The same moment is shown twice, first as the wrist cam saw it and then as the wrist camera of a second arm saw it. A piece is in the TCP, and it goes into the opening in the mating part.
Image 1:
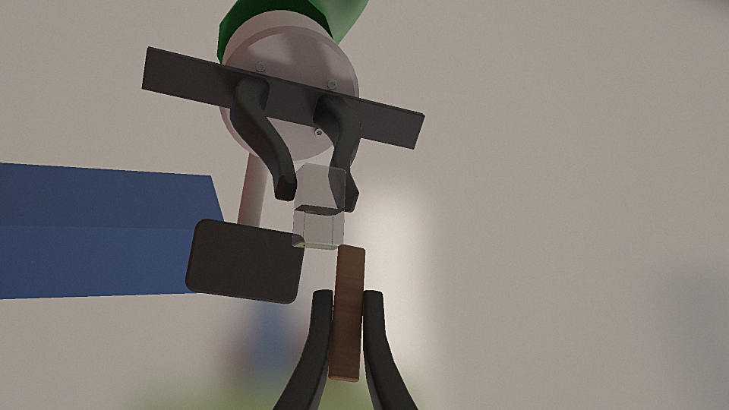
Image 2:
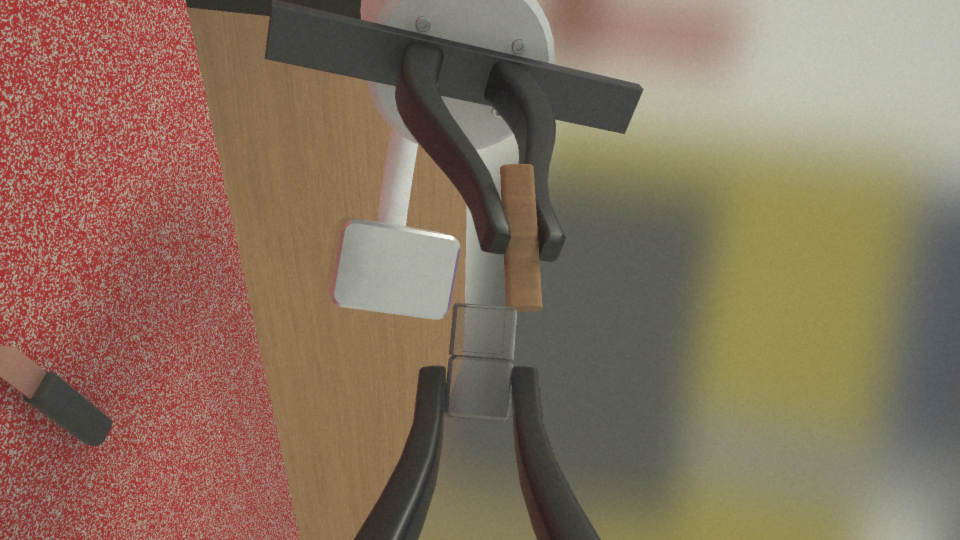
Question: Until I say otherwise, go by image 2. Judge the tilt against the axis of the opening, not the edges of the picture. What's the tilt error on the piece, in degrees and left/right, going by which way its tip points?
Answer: 7° right
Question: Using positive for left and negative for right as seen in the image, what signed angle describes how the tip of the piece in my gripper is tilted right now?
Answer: -7°
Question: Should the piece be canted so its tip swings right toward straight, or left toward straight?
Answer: Left
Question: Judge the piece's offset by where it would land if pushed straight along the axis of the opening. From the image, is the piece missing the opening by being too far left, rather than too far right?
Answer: No
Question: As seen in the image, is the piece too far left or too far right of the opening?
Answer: Too far right
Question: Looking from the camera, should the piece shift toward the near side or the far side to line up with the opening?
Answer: Near side
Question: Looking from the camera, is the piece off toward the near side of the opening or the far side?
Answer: Far side
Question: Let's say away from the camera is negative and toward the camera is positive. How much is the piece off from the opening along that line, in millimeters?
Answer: -6 mm
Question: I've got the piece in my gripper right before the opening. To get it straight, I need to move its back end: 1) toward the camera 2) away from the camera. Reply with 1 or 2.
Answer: 1
